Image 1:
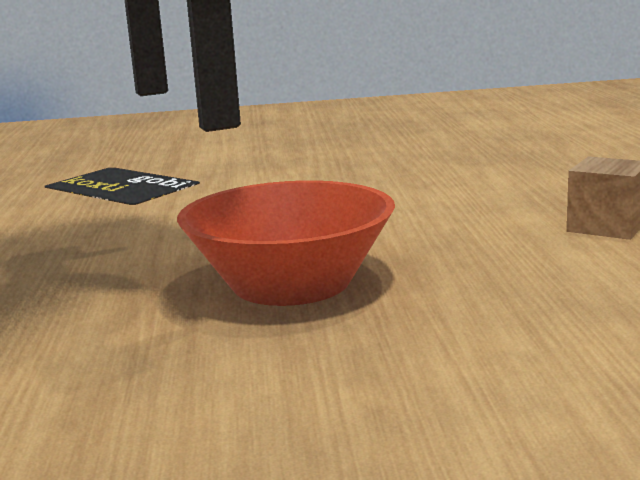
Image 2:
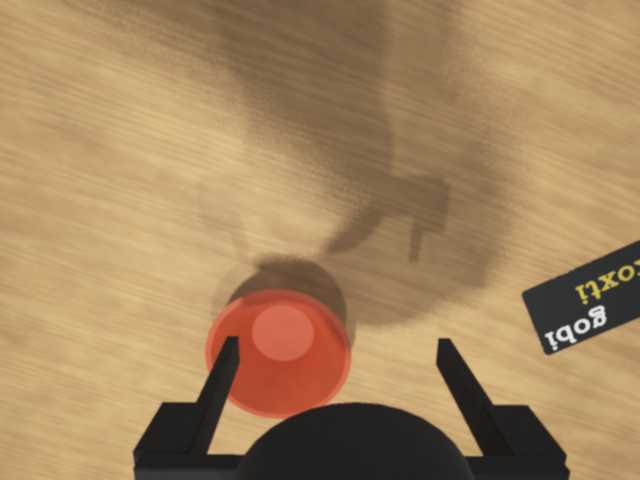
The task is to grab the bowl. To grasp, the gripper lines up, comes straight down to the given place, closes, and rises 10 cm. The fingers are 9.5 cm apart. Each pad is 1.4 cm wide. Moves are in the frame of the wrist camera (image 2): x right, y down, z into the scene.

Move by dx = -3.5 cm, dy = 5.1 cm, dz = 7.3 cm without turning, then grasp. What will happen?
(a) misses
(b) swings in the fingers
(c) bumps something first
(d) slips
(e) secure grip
d
